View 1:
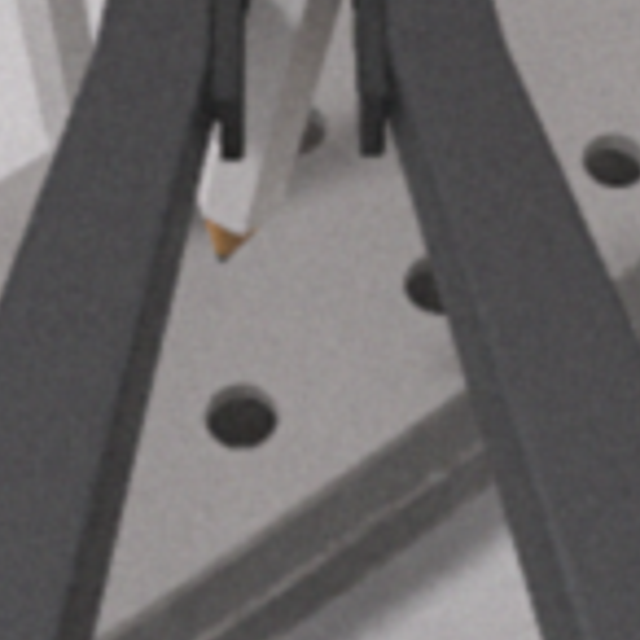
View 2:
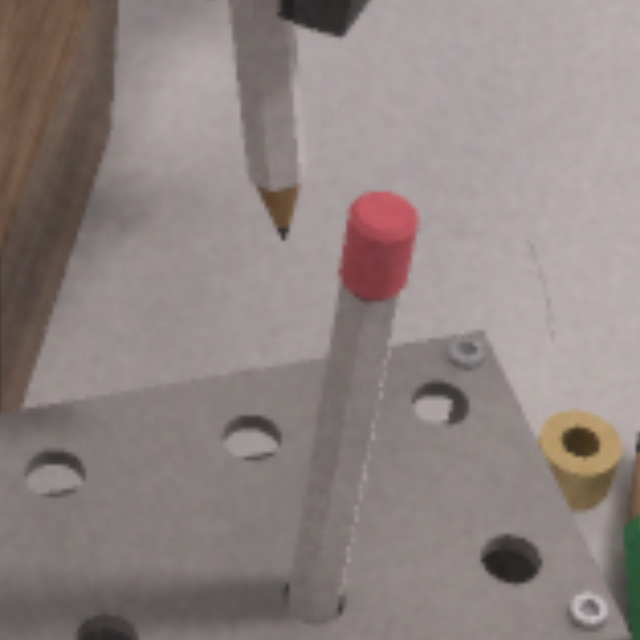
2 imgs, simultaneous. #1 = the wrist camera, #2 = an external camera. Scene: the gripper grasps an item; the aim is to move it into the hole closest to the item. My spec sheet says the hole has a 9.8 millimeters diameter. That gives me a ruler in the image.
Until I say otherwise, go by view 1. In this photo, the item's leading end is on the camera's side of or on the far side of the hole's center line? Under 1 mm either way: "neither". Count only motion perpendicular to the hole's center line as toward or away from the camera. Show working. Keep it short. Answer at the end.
View 1: bottom at (221, 260), hole at (241, 416)
View 2: bottom at (283, 238), hole at (252, 437)
Let g be the gap along the axis, d the offset away from view 1's camera, and s the offset to the right in view 1
s ≈ -0.3 mm
In view 1 it looks 17.1 mm out along the axis: 0.44 g + 0.9 d = 17.1
In view 2 it looks 30.5 mm out along the axis: 0.64 g - 0.76 d + 0.1 s = 30.5
Solving: g = 44.5 mm, d = -2.7 mm
Answer: Camera's side
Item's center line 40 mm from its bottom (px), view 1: (279, 36)
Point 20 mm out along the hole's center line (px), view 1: (233, 345)
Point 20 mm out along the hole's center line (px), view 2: (263, 357)
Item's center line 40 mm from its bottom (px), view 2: (263, 22)
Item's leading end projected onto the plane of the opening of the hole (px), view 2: (258, 426)
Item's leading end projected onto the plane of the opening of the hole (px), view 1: (241, 435)

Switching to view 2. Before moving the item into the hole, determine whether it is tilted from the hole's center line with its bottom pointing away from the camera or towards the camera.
Towards
